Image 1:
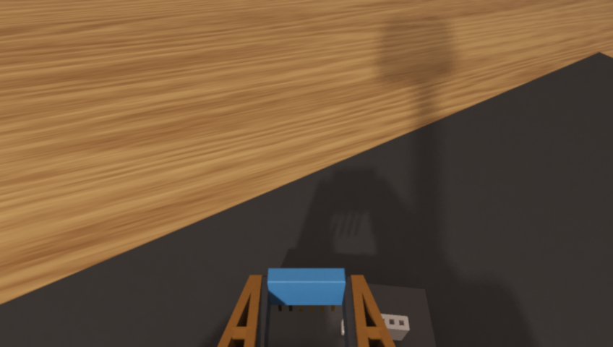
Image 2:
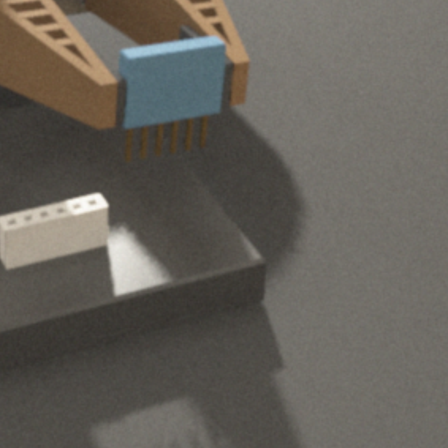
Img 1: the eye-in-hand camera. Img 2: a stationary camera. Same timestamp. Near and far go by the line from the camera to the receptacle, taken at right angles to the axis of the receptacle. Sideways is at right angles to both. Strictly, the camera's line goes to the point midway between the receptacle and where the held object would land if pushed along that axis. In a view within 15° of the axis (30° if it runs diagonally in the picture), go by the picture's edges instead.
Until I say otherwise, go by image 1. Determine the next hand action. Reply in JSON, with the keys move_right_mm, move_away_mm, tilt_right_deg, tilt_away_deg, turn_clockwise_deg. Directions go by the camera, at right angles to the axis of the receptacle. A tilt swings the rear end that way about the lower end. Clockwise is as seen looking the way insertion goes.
{"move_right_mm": 23.5, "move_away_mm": 10.7, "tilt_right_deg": 4, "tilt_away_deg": 4, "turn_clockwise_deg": 3}
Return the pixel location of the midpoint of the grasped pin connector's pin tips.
(306, 309)
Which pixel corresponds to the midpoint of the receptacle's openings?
(377, 320)
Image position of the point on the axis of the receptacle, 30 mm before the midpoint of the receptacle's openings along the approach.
(400, 278)
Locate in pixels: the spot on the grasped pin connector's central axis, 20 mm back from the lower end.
(306, 282)
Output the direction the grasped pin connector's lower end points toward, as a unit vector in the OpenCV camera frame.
[0.00, 0.68, 0.73]
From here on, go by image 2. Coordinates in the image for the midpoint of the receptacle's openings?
(52, 211)
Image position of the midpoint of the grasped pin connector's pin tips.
(165, 153)
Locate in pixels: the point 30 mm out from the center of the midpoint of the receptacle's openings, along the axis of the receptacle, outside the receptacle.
(47, 86)
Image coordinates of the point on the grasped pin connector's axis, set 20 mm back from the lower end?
(171, 68)
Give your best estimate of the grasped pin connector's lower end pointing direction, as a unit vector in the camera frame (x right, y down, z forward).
[-0.06, 0.88, 0.48]
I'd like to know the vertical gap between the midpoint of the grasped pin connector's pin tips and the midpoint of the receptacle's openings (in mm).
6.9 mm
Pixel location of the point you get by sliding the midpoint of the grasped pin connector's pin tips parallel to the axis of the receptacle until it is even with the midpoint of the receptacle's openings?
(164, 180)
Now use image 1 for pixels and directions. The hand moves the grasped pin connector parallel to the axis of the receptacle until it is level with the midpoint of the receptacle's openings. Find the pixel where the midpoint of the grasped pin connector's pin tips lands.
(304, 318)
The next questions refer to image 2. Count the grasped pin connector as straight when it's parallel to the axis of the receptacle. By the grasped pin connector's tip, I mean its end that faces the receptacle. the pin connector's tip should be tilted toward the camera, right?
no
